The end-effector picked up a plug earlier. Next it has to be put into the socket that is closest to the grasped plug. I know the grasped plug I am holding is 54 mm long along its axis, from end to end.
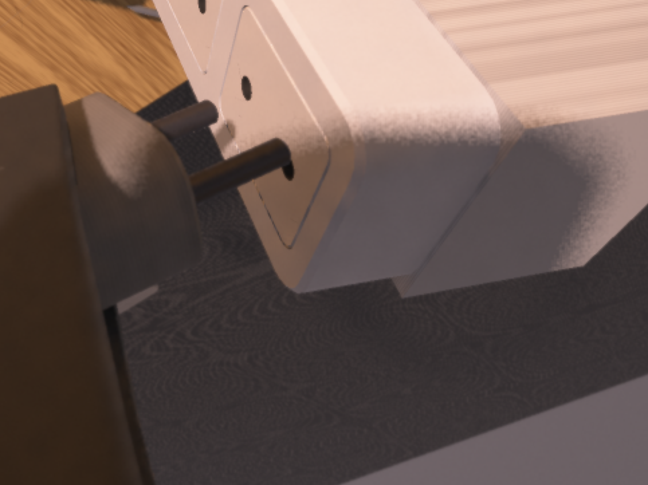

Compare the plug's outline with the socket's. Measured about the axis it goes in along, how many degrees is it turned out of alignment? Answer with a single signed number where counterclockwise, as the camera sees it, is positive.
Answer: +26 degrees
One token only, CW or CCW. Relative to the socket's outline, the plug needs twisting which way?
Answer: CW
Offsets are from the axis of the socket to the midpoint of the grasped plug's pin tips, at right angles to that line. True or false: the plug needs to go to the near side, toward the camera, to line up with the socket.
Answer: False
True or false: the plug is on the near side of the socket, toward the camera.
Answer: True
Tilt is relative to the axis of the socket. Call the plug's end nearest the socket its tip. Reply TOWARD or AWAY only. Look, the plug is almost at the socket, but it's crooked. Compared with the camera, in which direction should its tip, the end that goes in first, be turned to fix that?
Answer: TOWARD
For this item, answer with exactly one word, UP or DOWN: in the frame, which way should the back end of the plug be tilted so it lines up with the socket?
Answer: UP
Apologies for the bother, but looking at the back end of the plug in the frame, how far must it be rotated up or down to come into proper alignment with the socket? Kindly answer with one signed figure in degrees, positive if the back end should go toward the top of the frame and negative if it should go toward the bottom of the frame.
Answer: +14°
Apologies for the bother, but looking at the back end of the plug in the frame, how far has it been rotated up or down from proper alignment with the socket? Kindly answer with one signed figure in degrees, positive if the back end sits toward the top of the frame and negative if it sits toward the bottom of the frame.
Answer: -14°
